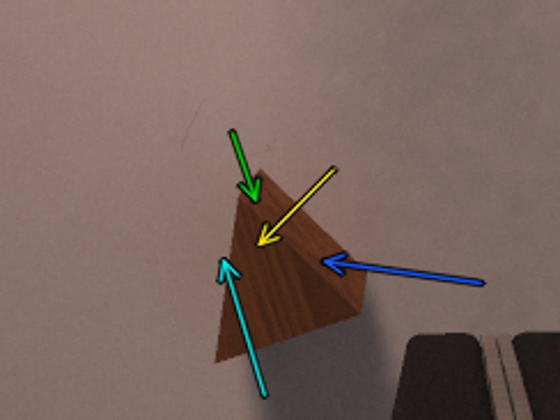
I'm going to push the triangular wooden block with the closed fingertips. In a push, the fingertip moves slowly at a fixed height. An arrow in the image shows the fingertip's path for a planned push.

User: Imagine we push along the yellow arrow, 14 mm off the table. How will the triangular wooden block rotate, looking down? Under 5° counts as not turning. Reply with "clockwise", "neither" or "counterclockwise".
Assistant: counterclockwise
